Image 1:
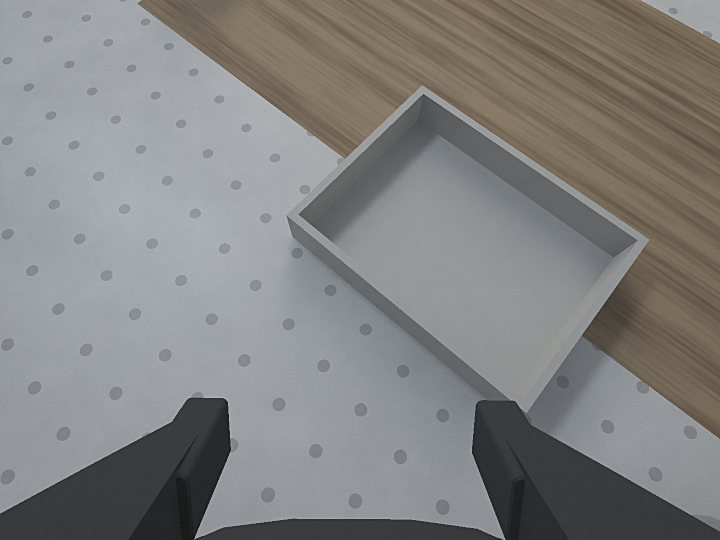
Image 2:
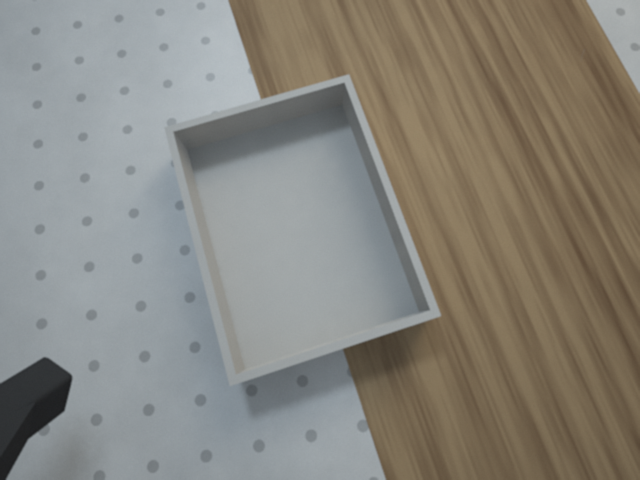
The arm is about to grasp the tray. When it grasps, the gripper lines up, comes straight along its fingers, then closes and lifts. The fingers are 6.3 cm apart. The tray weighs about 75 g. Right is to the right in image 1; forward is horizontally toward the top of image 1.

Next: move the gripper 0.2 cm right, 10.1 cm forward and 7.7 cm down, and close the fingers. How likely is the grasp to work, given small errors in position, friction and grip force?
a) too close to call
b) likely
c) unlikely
a

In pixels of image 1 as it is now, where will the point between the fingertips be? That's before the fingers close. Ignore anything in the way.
(356, 214)
